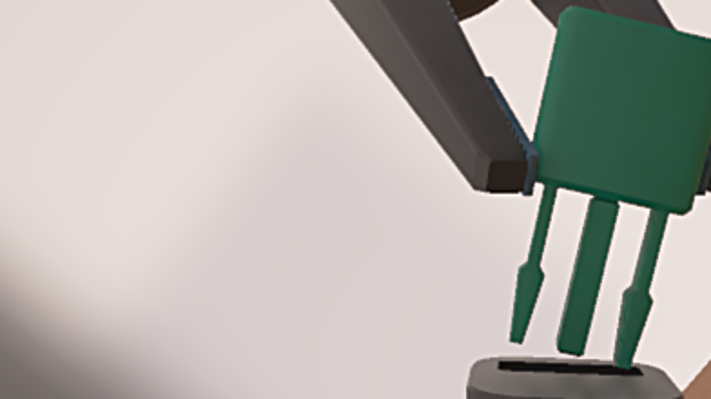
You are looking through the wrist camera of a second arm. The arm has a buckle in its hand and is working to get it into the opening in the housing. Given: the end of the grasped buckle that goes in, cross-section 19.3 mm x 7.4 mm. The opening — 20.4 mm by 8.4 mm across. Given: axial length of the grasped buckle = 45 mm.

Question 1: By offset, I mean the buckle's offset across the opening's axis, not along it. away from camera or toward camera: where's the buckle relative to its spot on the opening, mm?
away from camera, 2.2 mm

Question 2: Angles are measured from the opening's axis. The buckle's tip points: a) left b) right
a

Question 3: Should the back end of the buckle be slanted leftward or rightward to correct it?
It should be slanted leftward.

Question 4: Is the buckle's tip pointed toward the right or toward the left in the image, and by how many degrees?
Toward the left, 10°
